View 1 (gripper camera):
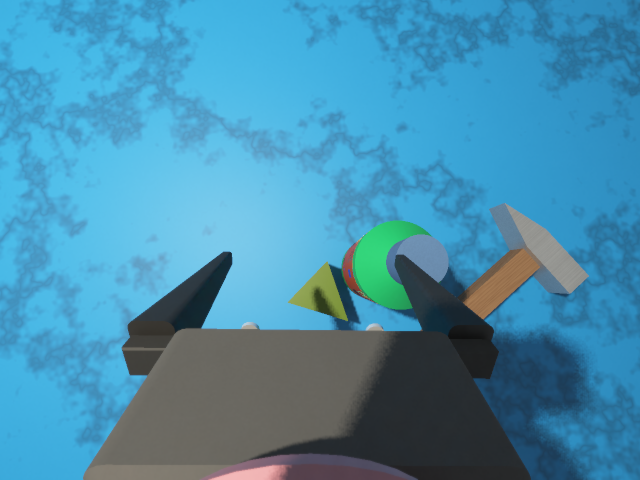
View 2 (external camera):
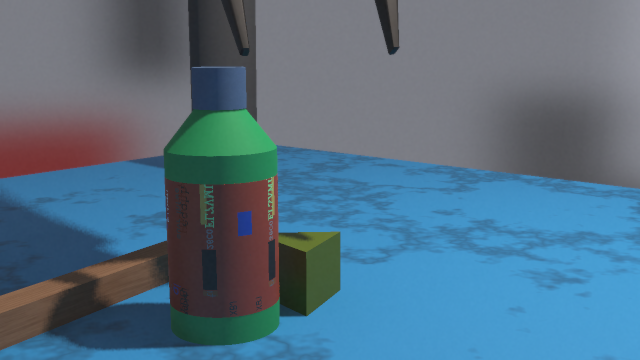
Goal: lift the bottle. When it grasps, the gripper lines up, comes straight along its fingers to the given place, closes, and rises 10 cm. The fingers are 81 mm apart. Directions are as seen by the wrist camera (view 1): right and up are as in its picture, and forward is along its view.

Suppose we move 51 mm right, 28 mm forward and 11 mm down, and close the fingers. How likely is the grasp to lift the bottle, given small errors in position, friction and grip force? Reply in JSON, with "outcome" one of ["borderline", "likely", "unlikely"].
{"outcome": "borderline"}
